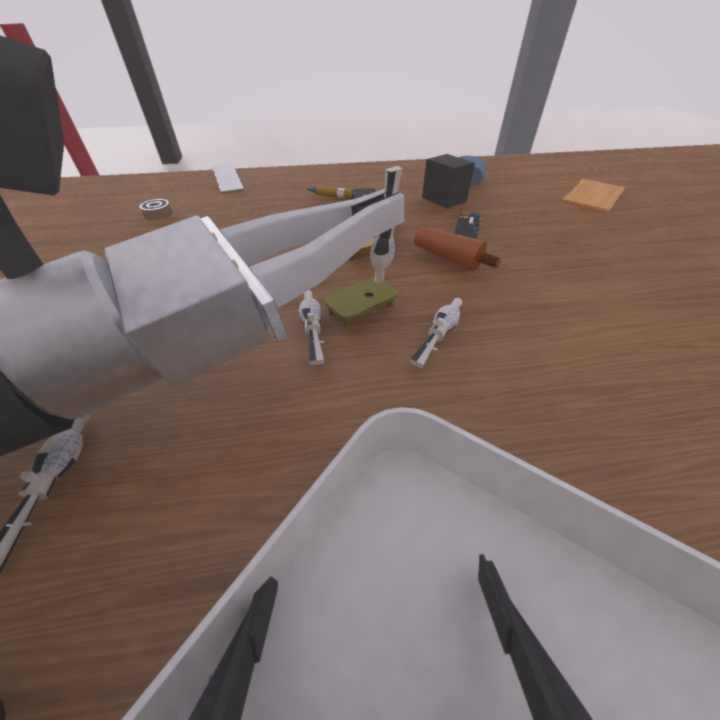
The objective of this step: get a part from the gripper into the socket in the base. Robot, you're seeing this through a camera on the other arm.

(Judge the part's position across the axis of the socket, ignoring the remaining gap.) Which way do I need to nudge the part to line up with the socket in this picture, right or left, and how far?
Left, 7 mm
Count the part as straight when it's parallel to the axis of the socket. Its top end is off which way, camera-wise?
Toward the camera.
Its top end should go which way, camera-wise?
Away from the camera.
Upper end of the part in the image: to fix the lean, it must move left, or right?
left
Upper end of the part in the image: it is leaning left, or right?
right
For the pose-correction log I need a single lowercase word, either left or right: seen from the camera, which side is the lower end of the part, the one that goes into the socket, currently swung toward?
left
